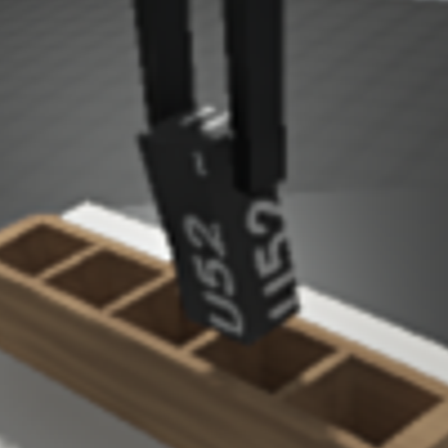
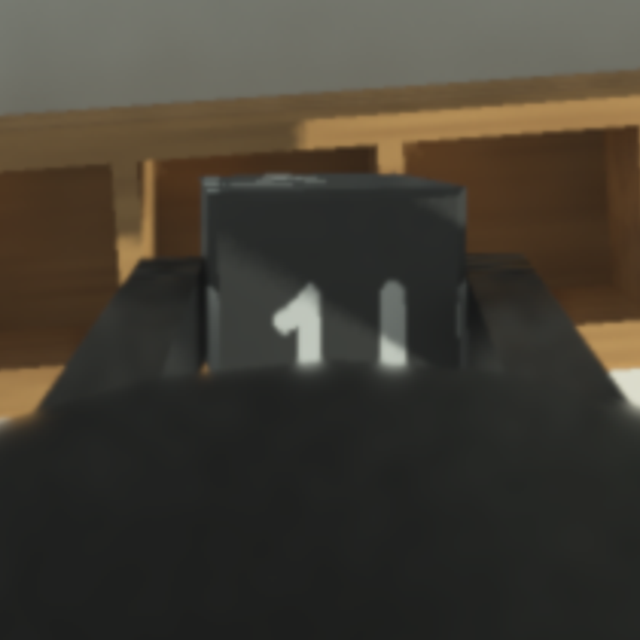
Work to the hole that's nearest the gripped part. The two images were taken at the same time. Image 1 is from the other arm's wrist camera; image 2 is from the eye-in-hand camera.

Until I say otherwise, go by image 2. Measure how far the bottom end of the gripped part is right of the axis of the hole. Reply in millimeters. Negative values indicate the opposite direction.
5
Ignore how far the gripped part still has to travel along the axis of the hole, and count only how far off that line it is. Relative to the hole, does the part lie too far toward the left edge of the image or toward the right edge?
It lies too far toward the right edge.
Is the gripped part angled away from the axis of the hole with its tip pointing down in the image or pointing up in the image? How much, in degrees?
down, 5 degrees
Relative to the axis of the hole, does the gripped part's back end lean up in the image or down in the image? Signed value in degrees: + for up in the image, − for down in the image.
5
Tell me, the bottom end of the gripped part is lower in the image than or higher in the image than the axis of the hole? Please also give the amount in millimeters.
higher, 2 mm
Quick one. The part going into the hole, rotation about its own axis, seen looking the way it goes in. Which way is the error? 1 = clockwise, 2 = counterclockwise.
1
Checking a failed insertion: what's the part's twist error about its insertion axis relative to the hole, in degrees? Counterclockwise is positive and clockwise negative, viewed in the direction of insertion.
-3°
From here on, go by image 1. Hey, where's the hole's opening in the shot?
(263, 350)
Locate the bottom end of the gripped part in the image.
(244, 317)
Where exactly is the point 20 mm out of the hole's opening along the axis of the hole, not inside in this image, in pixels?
(257, 288)
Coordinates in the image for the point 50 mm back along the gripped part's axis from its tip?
(203, 152)
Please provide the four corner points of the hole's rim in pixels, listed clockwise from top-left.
(187, 353), (256, 311), (341, 349), (271, 395)
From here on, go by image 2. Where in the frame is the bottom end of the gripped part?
(299, 250)
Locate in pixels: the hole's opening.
(264, 251)
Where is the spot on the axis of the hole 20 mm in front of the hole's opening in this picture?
(262, 276)
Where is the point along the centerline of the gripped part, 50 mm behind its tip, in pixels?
(333, 284)
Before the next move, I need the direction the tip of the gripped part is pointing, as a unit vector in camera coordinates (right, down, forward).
[-0.10, 0.04, 0.99]
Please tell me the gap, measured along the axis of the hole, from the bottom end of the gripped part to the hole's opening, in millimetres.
10 mm
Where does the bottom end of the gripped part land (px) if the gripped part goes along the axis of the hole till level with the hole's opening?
(298, 239)
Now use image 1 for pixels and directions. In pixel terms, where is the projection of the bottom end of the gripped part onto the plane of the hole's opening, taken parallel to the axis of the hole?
(248, 347)
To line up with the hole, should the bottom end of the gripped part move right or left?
right
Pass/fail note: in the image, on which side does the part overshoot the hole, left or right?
Left
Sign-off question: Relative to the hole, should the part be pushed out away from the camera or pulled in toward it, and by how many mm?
In toward the camera, 3 mm
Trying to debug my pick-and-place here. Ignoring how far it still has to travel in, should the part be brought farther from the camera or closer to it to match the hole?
Closer
